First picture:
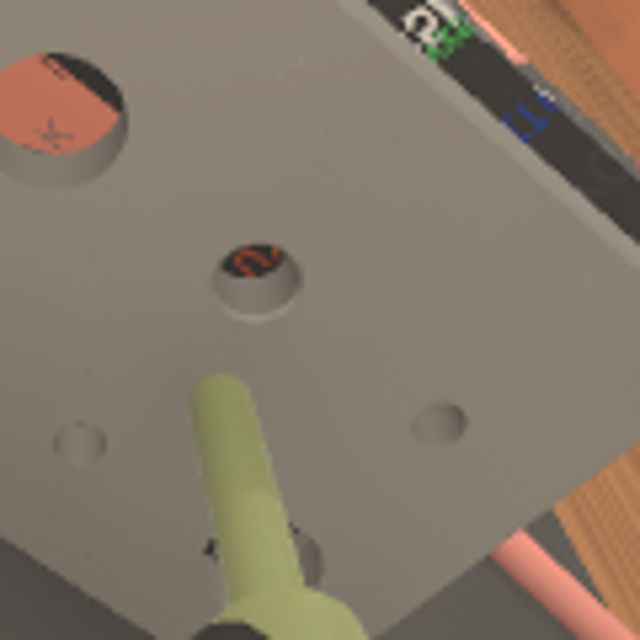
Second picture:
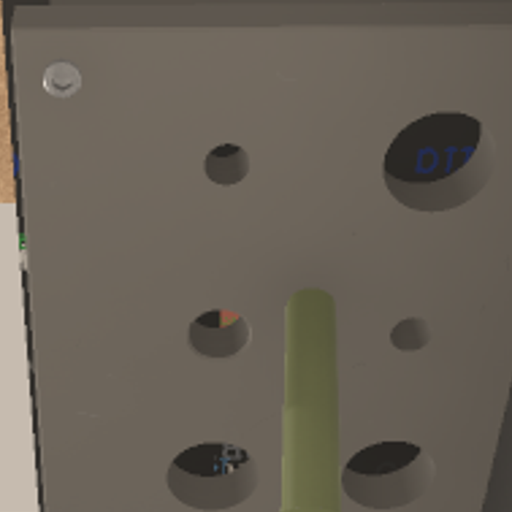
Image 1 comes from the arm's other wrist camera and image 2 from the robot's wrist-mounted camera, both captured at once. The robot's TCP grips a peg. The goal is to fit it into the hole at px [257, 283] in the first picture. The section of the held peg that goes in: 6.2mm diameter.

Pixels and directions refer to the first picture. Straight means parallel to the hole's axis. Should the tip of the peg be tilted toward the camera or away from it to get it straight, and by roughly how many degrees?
Toward the camera, 7°
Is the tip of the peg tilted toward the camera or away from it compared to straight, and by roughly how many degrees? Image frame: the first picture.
Away from the camera, 7°
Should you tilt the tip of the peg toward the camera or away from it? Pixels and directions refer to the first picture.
toward
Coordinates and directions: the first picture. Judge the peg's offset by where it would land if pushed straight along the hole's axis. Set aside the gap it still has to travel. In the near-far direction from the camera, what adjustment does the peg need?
Move it nearer the camera.
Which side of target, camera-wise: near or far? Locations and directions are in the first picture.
Far.
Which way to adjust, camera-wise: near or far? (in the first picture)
Near.
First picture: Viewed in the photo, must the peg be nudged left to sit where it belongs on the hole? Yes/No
No
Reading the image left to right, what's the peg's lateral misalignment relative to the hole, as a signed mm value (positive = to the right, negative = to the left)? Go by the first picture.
-5 mm
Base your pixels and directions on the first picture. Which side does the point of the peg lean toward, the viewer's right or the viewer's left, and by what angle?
The viewer's left, 3°
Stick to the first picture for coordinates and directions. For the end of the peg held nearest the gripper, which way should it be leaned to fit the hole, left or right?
left
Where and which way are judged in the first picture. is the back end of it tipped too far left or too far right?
right
